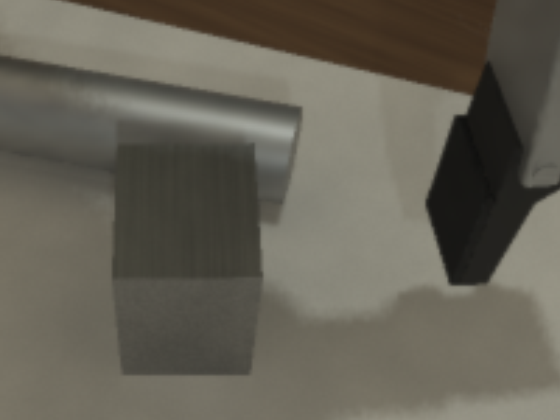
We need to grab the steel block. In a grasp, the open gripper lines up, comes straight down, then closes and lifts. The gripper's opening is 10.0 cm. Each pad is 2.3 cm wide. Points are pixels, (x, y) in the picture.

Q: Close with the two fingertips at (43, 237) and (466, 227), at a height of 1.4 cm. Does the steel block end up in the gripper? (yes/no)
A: yes
